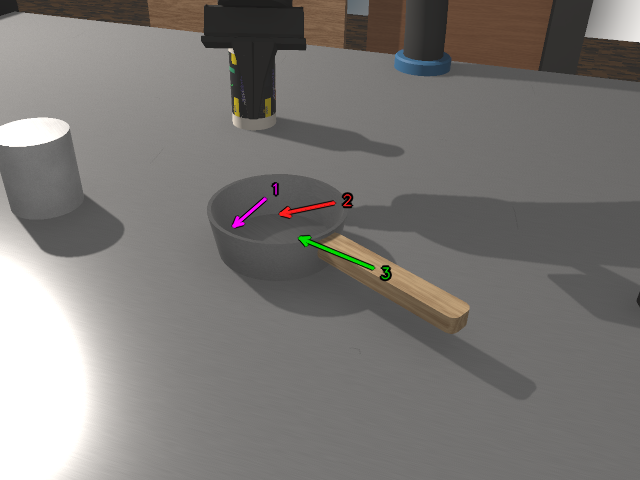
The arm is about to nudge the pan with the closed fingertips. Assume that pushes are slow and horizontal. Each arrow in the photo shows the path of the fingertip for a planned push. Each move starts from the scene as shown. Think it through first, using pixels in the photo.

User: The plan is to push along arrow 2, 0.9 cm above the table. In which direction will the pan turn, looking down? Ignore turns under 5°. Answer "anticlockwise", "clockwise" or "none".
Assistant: Center of mass: [287, 236]
Path: [333, 203] to [281, 213]
Looking along the push, its line passes 4.8 cm right of the center of mass.
Pushing on the right turns it counterclockwise.
Answer: anticlockwise

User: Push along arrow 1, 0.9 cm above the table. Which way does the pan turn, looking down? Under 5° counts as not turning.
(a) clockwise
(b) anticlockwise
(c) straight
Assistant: Center of mass: [287, 236]
Path: [265, 199] to [234, 225]
Looking along the push, its line passes 5.7 cm right of the center of mass.
Pushing on the right turns it counterclockwise.
Answer: b
